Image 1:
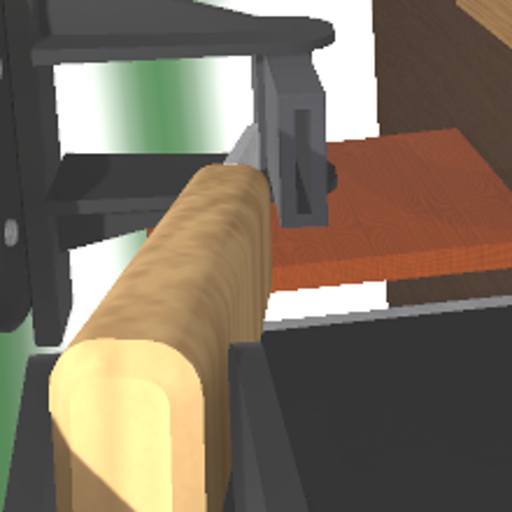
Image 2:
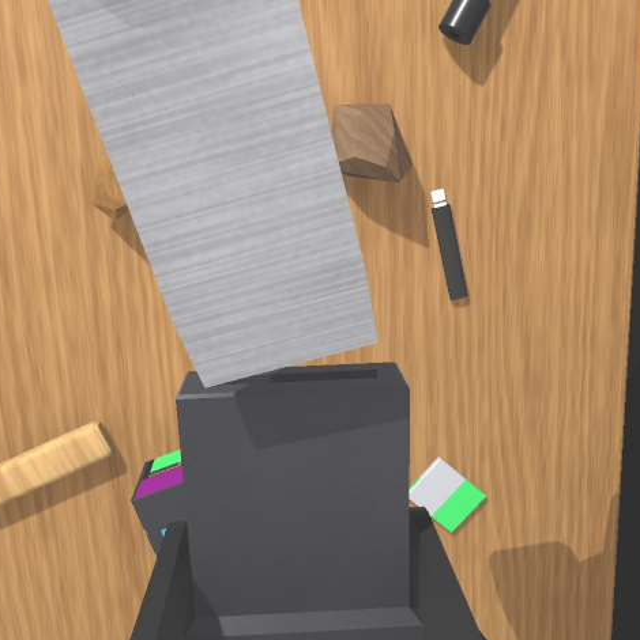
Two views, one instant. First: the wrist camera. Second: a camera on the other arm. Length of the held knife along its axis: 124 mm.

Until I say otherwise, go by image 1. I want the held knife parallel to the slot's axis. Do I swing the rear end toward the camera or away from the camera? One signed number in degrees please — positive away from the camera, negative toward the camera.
15

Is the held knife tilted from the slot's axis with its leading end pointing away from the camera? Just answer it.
yes

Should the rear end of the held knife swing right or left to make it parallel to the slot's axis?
right

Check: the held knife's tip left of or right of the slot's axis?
left

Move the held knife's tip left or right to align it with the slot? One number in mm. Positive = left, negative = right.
-8.5
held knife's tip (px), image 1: [257, 174]
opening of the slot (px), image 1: [303, 162]
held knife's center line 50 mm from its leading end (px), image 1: [229, 239]
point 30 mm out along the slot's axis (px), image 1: [326, 237]
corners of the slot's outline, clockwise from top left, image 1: [294, 109], [310, 109], [312, 213], [296, 214]
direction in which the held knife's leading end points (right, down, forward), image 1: [0.18, -0.04, 0.98]
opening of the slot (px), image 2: [292, 377]
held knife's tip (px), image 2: [290, 363]
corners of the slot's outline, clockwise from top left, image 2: [206, 377], [377, 369], [380, 377], [204, 385]
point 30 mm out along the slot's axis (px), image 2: [280, 110]
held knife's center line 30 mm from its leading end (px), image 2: [194, 62]
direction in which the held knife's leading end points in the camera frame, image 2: [0.26, 0.88, 0.39]
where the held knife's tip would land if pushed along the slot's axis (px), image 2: [292, 406]
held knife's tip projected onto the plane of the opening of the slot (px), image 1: [255, 164]

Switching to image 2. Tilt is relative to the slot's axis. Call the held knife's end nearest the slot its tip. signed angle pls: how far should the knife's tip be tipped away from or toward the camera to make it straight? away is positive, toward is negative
-9°

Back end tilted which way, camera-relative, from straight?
Toward the camera.
